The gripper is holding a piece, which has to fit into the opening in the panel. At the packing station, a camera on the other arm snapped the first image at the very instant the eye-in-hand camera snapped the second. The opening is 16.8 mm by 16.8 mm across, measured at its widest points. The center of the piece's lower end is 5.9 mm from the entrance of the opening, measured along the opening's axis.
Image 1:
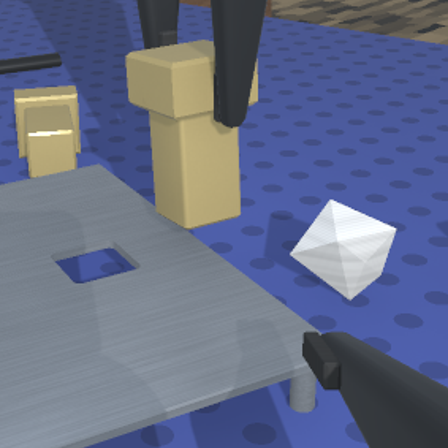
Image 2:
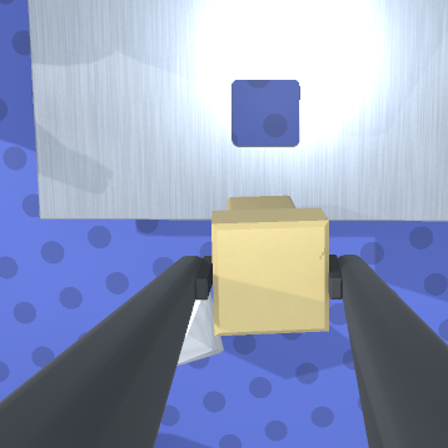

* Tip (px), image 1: x=197, y=215
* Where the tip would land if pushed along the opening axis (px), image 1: x=197, y=237
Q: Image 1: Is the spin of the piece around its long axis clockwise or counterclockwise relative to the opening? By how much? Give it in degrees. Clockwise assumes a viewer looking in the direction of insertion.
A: Counterclockwise, 1°
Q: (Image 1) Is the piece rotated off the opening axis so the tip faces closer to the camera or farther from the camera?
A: Closer
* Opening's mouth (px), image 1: x=94, y=261
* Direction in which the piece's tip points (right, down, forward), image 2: [-0.07, -0.16, 0.99]
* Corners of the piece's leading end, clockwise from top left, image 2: x=230, y=199, x=287, y=198, x=288, y=253, x=231, y=255
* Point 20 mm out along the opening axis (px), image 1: x=90, y=182
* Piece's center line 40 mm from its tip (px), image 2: x=271, y=280
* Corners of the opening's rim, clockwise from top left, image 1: x=48, y=254, x=111, y=239, x=143, y=267, x=76, y=285
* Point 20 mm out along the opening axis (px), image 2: x=262, y=121
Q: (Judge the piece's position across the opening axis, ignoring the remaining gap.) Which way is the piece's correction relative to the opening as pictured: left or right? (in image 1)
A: Left
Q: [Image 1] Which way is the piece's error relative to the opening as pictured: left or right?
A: Right
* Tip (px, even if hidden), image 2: x=259, y=226
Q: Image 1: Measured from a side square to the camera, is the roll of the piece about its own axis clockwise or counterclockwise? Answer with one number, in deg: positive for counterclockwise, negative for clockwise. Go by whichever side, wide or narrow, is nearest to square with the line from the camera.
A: +30
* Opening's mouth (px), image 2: x=265, y=113
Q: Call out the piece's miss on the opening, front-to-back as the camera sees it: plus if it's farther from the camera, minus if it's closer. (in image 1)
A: +11.1 mm
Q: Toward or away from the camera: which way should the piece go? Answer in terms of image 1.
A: Toward the camera
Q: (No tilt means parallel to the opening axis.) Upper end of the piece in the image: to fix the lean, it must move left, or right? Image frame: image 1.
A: right
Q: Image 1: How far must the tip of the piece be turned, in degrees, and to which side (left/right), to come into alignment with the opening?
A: 3 degrees, left
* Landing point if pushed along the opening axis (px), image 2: x=260, y=220
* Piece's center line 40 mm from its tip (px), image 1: x=189, y=51
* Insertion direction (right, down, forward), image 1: [0.05, 0.91, 0.42]
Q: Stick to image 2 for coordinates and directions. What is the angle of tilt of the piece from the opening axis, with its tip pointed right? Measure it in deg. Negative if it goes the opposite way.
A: -5
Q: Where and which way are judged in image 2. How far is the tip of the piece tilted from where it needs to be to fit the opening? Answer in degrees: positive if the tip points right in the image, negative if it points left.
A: -5°
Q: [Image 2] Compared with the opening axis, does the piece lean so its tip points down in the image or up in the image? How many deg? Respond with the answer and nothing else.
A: 0°
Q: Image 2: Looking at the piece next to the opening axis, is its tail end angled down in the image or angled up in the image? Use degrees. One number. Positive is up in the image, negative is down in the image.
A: 0
